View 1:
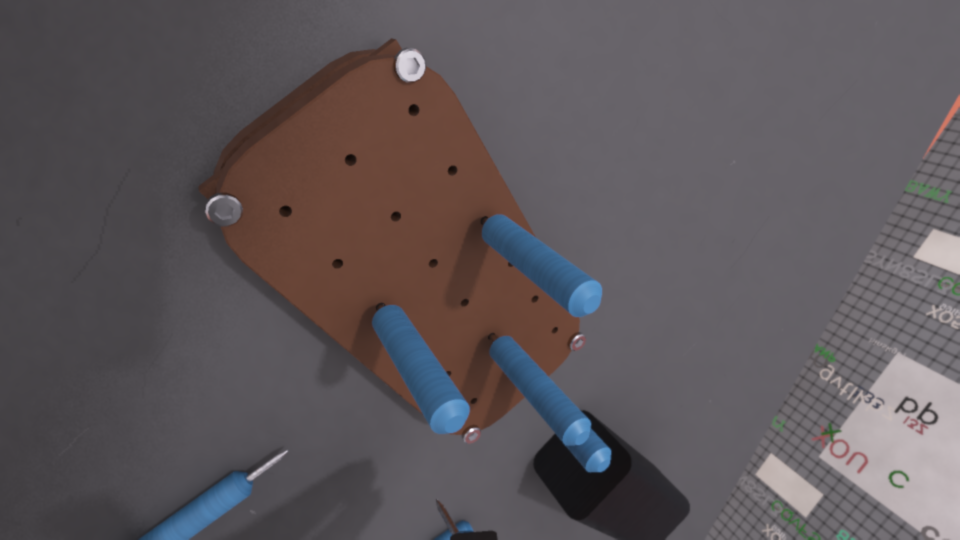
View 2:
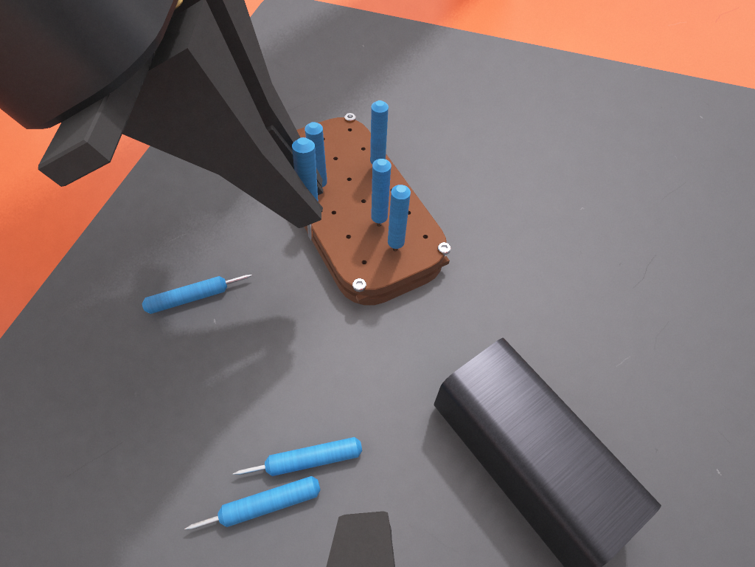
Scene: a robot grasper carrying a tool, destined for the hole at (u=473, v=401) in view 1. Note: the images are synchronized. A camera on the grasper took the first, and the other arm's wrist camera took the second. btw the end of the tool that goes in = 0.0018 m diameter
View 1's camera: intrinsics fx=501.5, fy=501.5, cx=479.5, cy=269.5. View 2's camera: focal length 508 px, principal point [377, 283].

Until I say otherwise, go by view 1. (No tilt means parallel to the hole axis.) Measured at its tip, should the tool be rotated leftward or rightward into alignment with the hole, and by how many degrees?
Rightward, 3°
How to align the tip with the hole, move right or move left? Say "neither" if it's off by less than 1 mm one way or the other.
Right
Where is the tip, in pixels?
[436, 499]
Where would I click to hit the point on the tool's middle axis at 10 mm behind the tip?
[453, 529]
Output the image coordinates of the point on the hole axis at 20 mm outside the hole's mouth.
[507, 448]
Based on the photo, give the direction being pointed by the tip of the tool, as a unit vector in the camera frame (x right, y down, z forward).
[-0.48, -0.35, 0.80]
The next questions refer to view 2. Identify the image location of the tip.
[310, 240]
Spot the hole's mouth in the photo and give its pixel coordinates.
[364, 262]
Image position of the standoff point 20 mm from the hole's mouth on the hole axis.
[364, 235]
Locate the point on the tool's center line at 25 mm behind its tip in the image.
[307, 195]
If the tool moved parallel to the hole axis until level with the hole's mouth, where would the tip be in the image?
[314, 268]
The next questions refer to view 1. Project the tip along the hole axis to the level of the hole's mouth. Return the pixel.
[406, 439]
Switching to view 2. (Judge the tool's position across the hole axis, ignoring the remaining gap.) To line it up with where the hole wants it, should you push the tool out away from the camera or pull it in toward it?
Push out
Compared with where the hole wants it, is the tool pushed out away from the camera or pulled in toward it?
Pulled in
